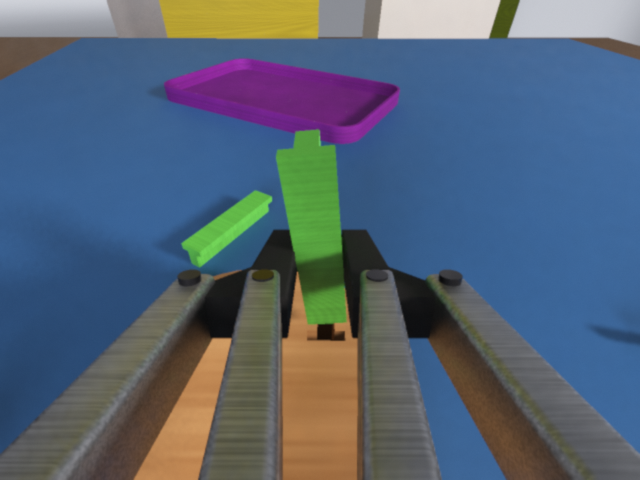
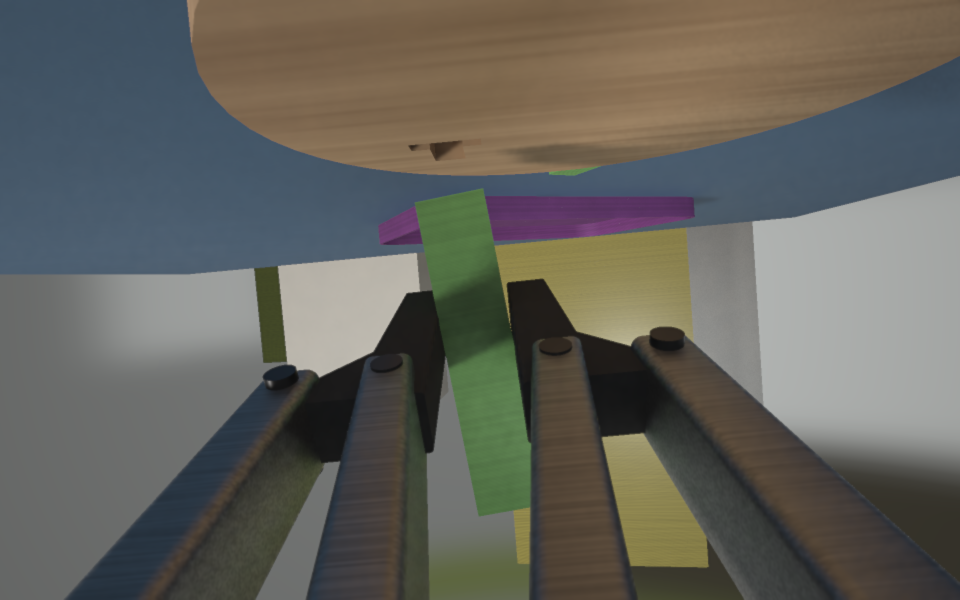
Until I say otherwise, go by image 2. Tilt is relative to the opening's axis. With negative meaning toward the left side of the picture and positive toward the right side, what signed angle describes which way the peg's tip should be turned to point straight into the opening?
+7°
